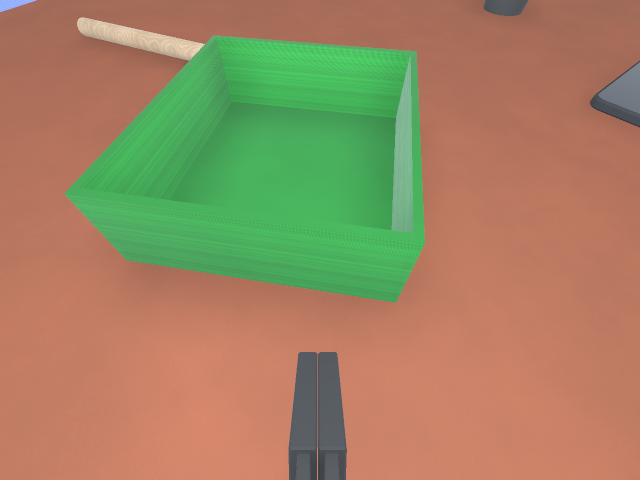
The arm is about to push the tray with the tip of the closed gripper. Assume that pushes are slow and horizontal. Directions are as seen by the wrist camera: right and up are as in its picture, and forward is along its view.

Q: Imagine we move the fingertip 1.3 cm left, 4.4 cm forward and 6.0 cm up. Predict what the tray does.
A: It slides along with almost no turn.
